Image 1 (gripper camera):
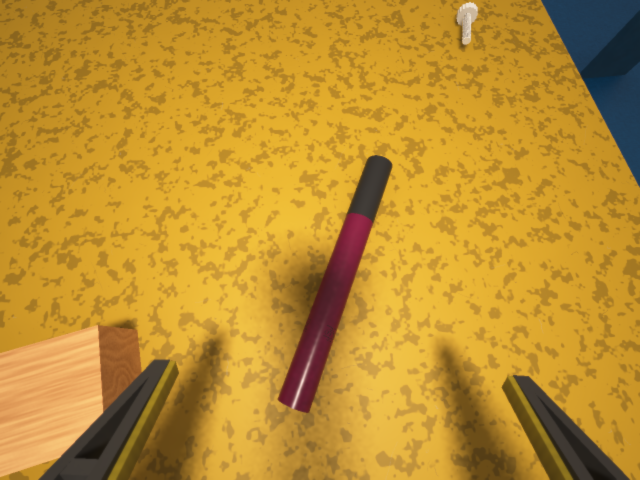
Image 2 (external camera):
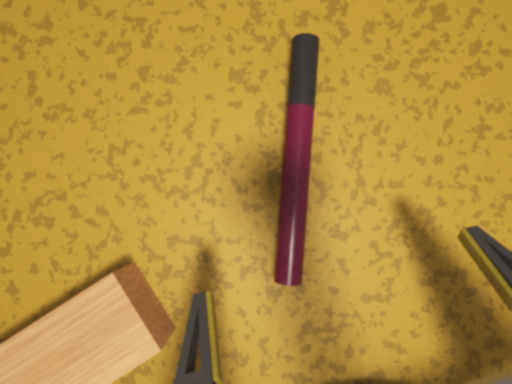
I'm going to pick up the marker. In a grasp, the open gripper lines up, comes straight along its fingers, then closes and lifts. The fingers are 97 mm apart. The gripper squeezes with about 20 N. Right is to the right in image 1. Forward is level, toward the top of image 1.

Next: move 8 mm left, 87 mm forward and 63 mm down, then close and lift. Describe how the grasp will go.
It's held firmly, and lifts cleanly.

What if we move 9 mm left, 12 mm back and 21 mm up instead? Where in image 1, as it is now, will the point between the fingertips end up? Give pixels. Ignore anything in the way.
(309, 440)

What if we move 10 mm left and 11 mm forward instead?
(308, 336)

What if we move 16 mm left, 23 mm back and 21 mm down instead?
(289, 443)

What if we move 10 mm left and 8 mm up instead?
(304, 375)
